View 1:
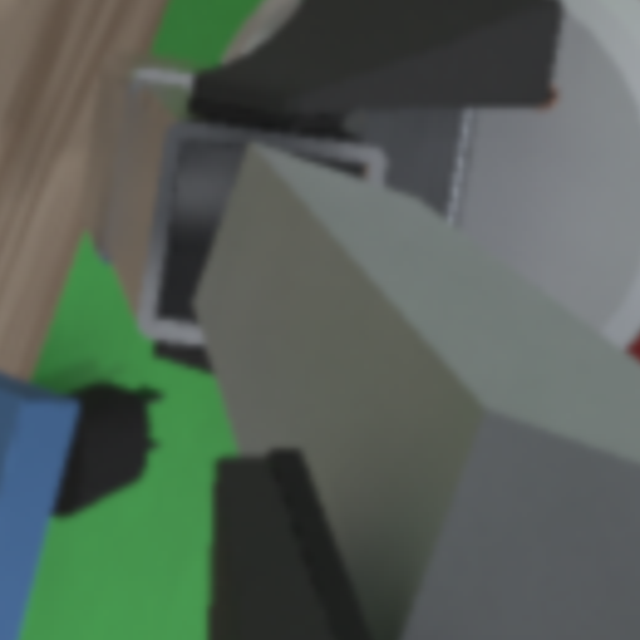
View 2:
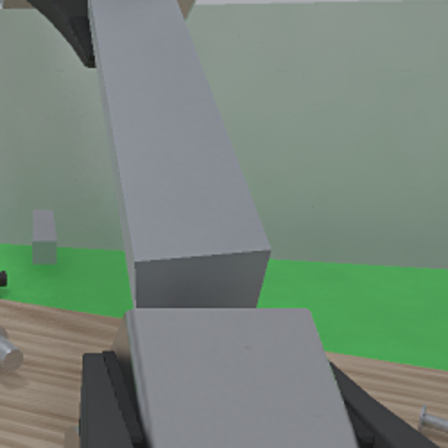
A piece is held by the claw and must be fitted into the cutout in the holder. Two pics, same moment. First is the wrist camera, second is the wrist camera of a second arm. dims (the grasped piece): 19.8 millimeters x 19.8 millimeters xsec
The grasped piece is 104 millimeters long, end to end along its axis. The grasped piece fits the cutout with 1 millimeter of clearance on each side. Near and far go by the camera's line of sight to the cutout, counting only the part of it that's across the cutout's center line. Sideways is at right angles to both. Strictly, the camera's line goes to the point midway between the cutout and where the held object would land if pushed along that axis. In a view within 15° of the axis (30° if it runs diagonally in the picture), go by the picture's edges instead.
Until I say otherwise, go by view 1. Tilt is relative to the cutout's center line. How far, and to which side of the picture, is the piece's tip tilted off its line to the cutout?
5° to the right

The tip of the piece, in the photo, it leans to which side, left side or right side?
right

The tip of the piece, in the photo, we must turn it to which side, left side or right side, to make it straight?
left

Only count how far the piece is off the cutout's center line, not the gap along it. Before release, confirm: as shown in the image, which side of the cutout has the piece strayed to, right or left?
Right

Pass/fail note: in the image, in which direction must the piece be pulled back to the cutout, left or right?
Left

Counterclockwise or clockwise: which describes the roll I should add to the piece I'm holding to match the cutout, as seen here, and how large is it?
Counterclockwise, 11°.

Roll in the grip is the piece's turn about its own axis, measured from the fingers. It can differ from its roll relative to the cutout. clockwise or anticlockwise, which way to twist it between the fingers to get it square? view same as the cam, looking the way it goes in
anticlockwise

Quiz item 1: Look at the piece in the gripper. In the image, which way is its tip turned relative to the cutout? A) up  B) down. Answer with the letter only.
B

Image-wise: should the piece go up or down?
Down

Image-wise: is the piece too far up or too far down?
Too far up

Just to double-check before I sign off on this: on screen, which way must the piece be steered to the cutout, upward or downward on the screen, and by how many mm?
Downward, 0.8 mm
